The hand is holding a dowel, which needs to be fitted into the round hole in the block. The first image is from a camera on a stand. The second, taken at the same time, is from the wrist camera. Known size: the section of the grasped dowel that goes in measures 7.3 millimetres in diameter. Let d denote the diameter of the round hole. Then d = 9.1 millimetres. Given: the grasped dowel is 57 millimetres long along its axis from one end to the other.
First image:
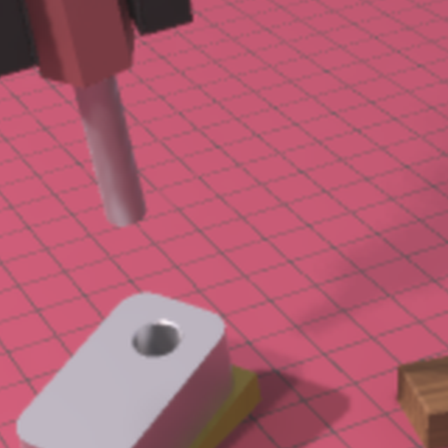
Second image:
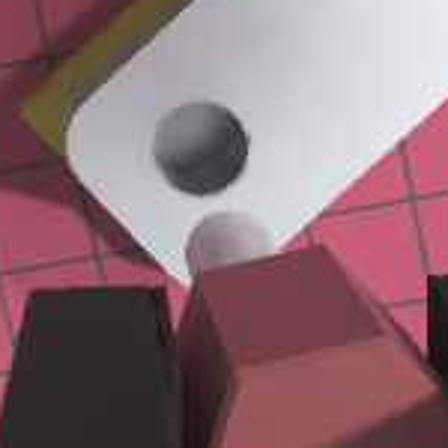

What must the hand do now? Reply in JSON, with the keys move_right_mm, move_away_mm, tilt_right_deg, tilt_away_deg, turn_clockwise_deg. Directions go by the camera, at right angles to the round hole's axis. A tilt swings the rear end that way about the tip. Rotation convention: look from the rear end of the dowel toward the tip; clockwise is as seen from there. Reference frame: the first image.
{"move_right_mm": 0.5, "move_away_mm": -3.4, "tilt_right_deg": 1, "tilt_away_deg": 1, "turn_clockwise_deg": 0}
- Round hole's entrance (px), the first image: (157, 338)
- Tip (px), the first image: (126, 212)
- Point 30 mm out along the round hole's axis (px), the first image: (130, 216)
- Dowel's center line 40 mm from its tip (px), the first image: (80, 24)
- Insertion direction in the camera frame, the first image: [0.19, 0.74, 0.64]
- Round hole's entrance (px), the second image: (201, 149)
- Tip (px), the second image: (229, 253)
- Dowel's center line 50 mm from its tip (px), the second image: (319, 441)
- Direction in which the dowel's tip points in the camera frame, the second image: [-0.02, -0.17, 0.99]
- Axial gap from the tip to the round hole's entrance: 28.4 mm
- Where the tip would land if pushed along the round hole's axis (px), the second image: (202, 184)
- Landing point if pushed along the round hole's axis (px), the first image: (152, 327)
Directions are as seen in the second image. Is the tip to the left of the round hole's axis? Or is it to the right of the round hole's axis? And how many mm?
Right, 0.2 mm
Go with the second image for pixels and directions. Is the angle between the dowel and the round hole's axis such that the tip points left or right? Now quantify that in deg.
Left, 0.9°
